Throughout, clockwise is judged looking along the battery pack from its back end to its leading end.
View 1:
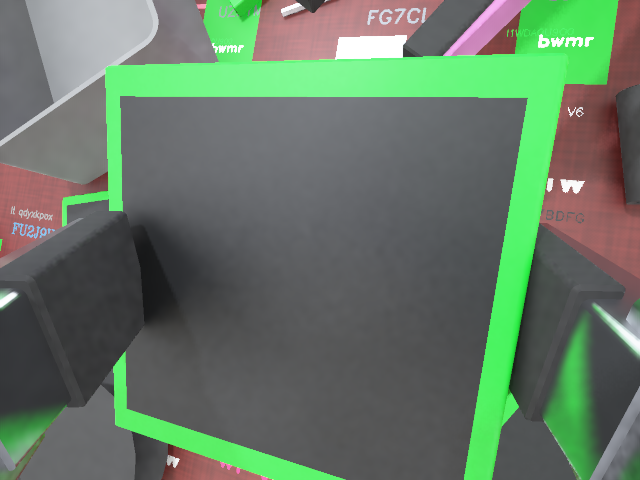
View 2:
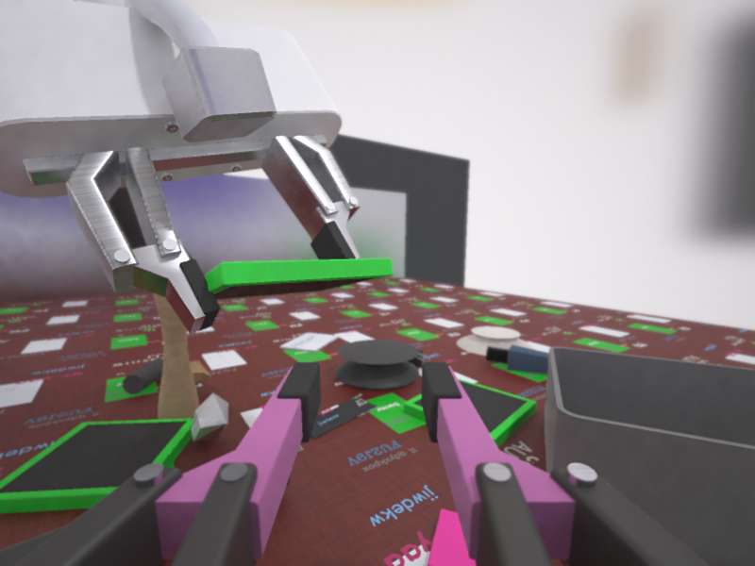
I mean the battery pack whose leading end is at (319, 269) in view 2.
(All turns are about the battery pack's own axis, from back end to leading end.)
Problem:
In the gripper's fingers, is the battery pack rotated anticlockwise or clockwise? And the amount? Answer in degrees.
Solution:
Anticlockwise, 16 degrees
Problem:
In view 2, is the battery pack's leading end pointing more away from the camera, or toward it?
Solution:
Toward
